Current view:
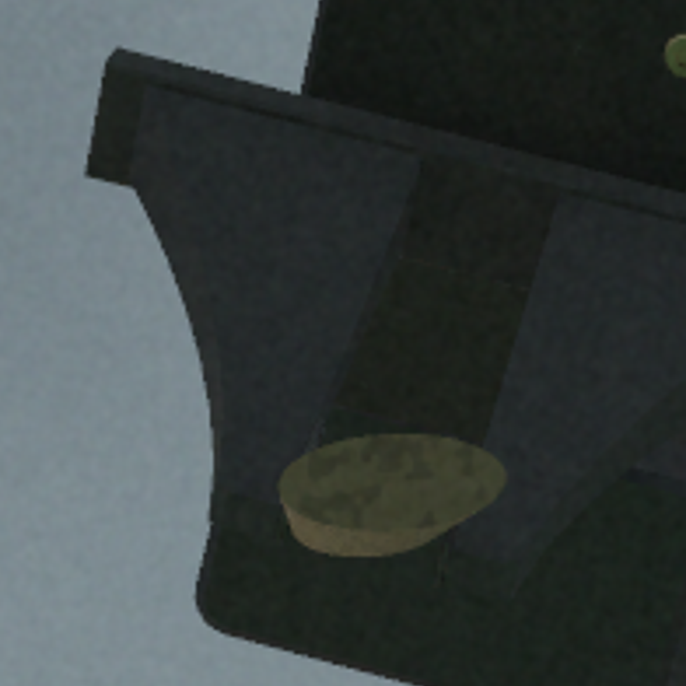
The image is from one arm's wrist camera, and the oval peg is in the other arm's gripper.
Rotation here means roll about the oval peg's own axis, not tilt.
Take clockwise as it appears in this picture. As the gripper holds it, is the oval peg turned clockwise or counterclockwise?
Counterclockwise
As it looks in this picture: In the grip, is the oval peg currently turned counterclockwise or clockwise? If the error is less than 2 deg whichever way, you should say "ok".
Counterclockwise
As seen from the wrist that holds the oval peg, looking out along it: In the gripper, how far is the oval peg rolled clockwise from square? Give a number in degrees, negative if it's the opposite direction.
18
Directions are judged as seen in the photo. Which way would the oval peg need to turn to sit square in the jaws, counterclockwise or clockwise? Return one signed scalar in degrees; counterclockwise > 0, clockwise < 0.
-18
